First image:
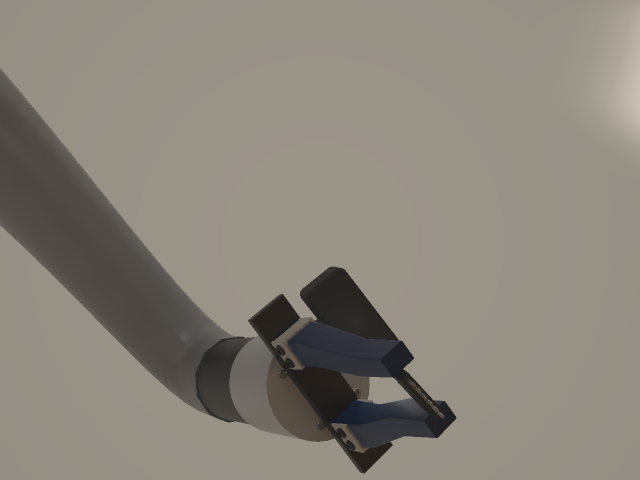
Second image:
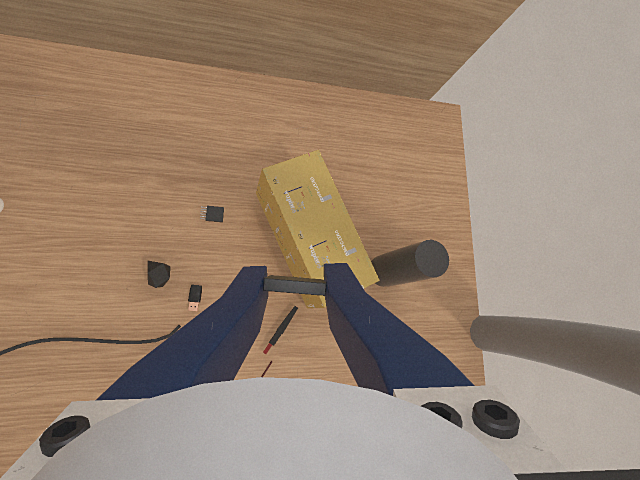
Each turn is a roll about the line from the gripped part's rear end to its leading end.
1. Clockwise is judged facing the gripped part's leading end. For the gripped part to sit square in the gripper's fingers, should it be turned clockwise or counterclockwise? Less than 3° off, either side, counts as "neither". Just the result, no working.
Clockwise
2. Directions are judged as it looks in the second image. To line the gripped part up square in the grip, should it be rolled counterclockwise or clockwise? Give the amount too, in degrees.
7° counterclockwise
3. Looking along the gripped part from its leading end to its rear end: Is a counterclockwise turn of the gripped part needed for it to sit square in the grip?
No
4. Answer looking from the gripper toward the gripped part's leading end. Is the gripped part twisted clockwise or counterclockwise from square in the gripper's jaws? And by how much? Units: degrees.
7° clockwise
